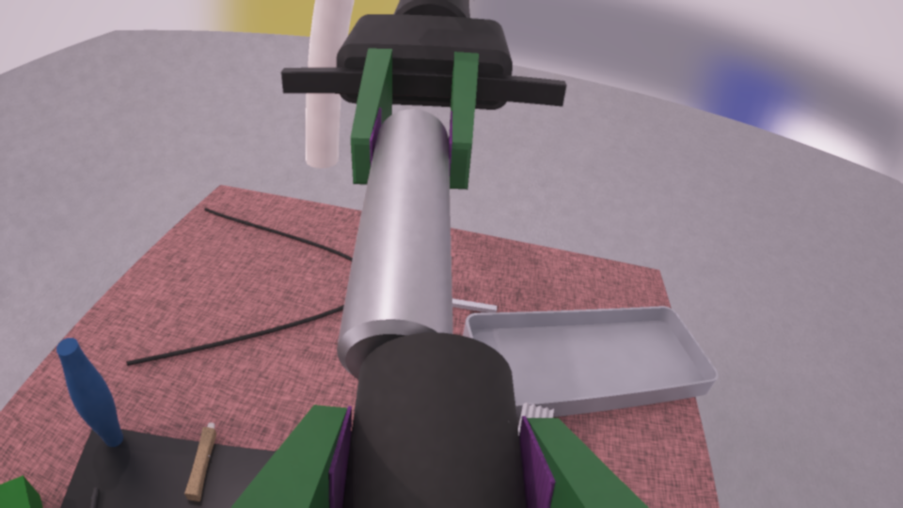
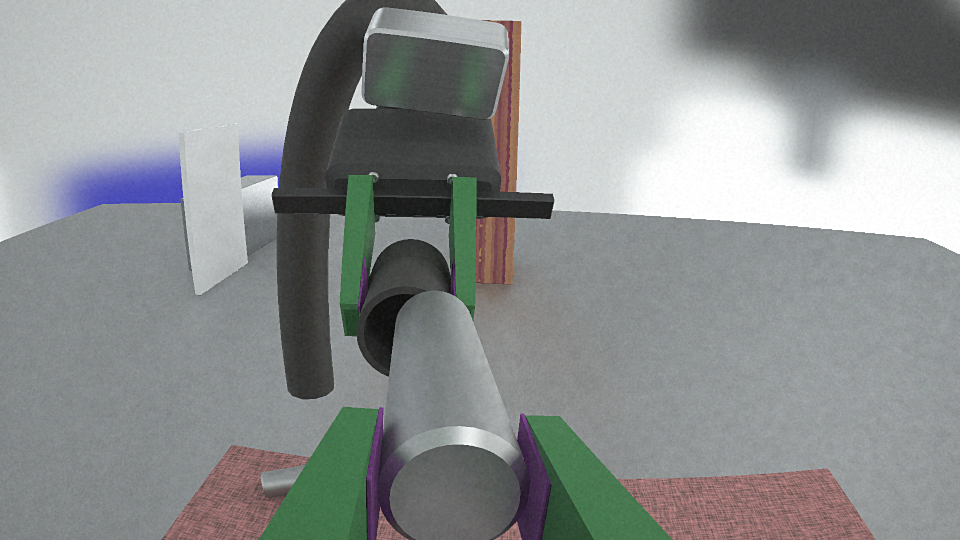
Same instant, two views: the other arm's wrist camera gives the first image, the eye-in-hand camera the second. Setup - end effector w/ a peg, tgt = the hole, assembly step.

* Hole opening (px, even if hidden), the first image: (435, 383)
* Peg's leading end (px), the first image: (394, 364)
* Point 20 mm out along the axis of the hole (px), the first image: (436, 315)
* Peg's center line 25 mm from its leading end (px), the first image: (400, 278)
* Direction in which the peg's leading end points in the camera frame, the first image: [0.02, 0.67, -0.74]
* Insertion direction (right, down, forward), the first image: [0.01, 0.63, -0.78]
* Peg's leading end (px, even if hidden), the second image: (433, 326)
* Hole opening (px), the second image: (406, 334)
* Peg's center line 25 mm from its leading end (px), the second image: (437, 353)
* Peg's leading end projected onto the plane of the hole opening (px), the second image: (433, 325)
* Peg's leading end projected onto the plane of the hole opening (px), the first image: (393, 370)
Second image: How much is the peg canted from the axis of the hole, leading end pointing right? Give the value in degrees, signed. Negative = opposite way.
-1
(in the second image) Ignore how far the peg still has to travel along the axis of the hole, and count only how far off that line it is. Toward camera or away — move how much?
3.5 mm away from the camera.
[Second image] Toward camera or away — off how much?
3.5 mm toward the camera.
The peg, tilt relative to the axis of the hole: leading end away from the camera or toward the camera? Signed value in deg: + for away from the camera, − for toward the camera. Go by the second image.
3
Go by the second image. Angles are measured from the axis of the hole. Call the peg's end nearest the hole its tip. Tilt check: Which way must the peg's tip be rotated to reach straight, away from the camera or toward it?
The tip must be rotated 3° toward the camera.
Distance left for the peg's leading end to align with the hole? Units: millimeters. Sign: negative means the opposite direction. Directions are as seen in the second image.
8.7
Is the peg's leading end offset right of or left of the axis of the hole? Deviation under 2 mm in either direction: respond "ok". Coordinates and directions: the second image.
Right
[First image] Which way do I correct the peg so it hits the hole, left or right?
right
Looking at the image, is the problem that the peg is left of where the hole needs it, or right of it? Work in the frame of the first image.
It's left of it.
